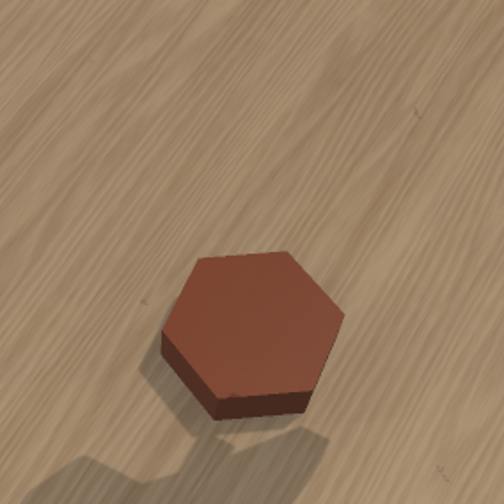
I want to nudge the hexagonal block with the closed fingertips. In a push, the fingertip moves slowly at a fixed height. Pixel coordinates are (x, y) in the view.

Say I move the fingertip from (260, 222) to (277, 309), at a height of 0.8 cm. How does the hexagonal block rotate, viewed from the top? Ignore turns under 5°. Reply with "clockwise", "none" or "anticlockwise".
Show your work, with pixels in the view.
In the view, it goes mostly down.
The center of mass is at (251, 335).
The push's line passes right of the center of mass.
Pushing down, right of the center of mass, turns it clockwise.
Answer: clockwise
